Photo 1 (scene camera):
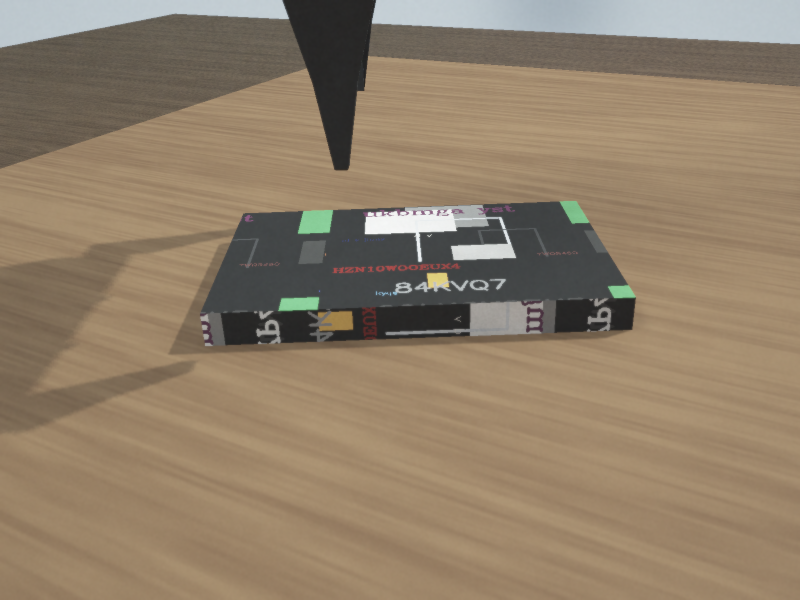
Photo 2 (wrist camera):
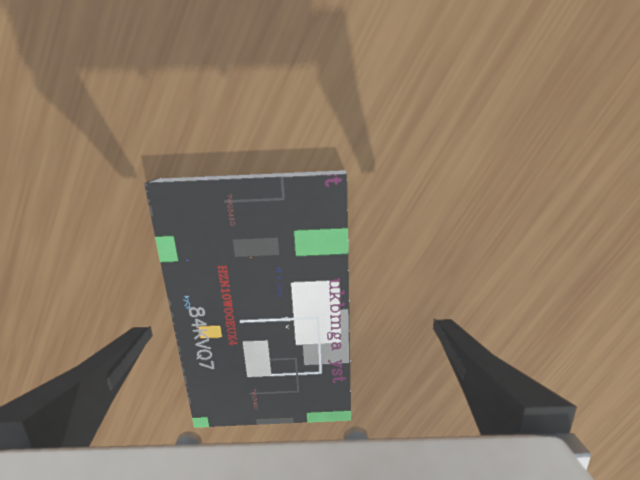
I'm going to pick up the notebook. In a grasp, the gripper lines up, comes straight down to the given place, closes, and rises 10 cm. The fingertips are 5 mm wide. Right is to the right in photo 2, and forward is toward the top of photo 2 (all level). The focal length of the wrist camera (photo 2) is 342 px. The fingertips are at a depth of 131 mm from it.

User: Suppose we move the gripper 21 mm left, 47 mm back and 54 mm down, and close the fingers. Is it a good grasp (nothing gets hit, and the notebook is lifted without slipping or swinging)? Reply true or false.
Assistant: true
